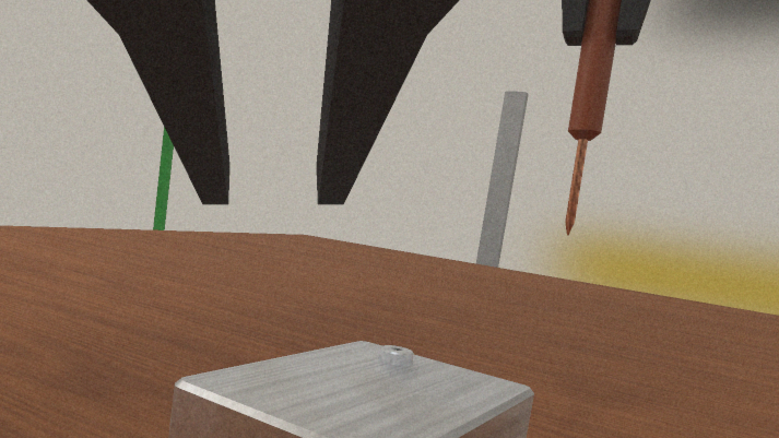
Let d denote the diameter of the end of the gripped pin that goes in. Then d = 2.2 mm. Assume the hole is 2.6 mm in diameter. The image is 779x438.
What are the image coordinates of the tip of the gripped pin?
(567, 235)

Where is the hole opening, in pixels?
(397, 349)

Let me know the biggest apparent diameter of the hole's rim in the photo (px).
11

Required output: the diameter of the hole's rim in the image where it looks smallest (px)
2

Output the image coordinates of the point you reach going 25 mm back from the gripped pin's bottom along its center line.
(584, 132)

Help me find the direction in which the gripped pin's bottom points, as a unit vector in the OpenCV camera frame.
[-0.12, 0.99, 0.09]

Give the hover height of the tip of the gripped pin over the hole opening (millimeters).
31

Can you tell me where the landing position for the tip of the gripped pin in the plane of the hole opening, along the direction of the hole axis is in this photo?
(544, 359)

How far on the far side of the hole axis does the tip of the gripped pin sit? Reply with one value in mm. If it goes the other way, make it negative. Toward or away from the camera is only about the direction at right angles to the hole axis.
+21

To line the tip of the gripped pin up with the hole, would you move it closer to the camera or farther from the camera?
Closer

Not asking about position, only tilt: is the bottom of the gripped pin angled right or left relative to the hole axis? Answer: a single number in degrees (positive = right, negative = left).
+1

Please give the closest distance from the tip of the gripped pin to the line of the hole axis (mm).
40
